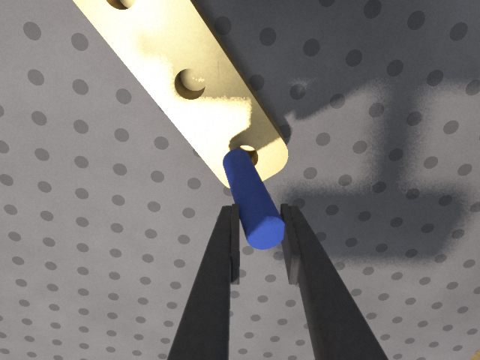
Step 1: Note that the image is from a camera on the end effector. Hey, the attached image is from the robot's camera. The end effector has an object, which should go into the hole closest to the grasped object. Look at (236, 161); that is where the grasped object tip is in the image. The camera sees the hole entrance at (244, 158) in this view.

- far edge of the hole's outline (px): (244, 170)
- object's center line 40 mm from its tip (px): (263, 227)
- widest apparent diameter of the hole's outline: 27 px
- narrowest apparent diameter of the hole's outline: 25 px
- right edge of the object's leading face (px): (250, 160)
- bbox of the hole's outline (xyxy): [231, 145, 258, 170]
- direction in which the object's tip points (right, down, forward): [-0.18, -0.46, 0.87]
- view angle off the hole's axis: 25 degrees

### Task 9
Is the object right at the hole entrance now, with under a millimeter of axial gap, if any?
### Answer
no
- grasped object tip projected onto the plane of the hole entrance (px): (236, 151)
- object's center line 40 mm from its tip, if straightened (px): (236, 230)
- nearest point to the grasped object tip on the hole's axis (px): (245, 168)

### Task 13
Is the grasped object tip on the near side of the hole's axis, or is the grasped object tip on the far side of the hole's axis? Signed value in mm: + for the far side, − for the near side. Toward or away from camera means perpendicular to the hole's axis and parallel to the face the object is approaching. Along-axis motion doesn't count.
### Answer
-2.9

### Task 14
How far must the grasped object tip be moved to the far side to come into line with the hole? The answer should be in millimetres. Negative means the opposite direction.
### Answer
2.9

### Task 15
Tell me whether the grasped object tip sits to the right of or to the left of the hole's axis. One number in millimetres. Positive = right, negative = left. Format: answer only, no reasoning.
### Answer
-3.2

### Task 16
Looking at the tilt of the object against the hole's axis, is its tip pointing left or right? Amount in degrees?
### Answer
left, 10 degrees
